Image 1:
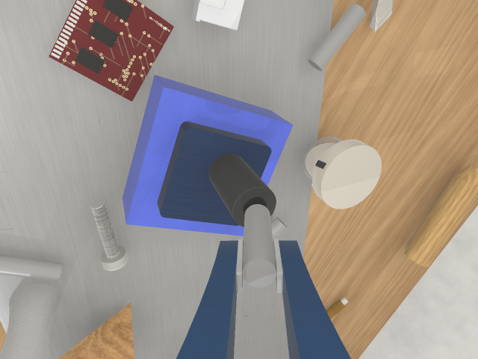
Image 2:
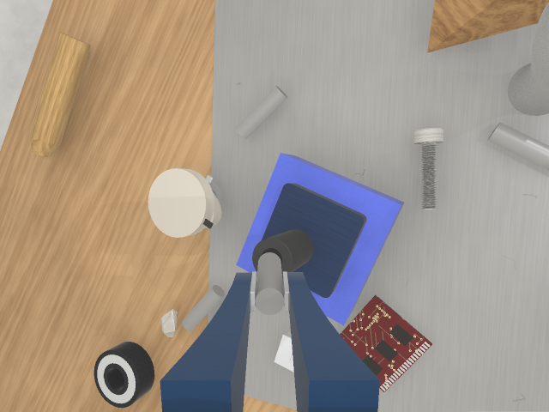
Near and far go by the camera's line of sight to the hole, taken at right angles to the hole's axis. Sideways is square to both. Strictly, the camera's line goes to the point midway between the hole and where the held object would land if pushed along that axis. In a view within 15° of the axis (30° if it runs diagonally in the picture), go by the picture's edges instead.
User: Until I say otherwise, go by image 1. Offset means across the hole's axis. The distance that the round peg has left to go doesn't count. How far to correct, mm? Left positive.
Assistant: -1.1 mm
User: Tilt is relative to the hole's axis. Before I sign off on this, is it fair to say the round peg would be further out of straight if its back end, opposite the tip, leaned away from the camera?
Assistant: No
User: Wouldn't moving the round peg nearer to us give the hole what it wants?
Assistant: No
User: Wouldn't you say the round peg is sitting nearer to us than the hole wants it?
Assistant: Yes
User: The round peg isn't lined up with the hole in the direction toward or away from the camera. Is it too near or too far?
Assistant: Too near
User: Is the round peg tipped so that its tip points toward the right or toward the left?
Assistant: Its tip points toward the right.
